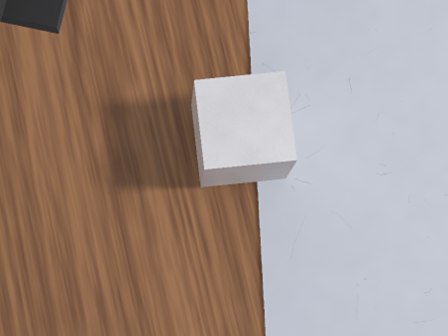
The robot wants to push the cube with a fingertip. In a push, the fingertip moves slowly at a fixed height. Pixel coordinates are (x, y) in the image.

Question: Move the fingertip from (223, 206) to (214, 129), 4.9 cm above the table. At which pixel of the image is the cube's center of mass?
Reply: (241, 131)

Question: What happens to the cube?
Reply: It slides, and turns clockwise by about 30° (seen from above).
